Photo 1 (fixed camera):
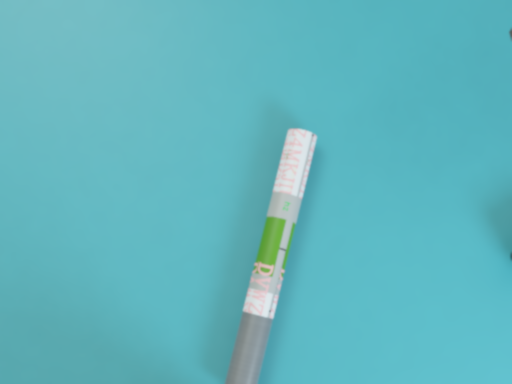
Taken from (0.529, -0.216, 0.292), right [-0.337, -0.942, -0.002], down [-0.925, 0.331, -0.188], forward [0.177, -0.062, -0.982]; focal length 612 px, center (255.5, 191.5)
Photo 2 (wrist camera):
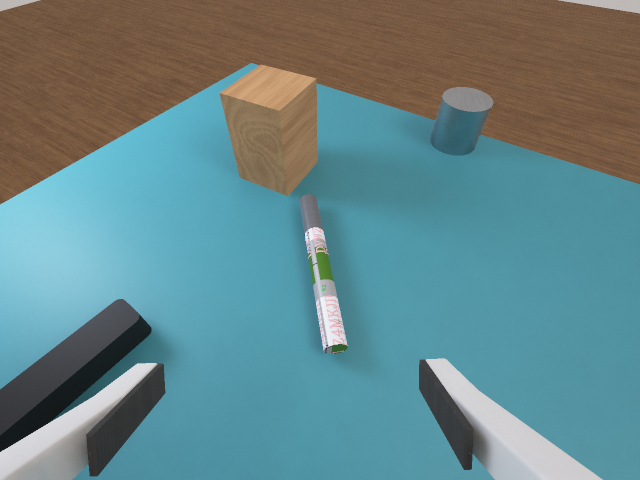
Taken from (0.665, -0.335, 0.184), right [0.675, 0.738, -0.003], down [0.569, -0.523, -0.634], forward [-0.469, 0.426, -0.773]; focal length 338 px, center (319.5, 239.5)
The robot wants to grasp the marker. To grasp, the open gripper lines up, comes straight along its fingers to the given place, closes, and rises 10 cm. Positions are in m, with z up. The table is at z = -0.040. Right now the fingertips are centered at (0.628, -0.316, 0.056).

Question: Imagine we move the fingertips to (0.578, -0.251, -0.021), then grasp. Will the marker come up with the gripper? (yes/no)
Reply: no
